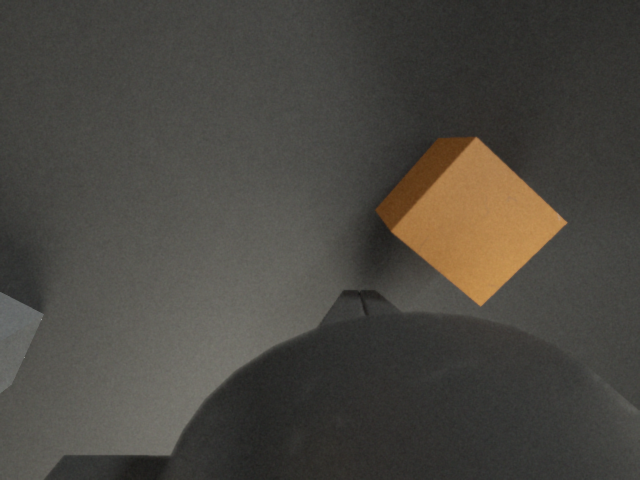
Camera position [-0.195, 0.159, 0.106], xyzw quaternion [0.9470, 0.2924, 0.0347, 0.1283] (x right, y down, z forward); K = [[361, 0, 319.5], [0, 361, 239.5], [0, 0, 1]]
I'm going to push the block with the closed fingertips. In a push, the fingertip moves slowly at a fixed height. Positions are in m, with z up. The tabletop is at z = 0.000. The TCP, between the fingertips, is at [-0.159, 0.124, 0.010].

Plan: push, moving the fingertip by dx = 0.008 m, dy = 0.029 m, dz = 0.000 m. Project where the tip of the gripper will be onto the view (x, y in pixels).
[444, 251]

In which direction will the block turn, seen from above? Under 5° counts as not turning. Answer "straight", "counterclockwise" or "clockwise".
counterclockwise
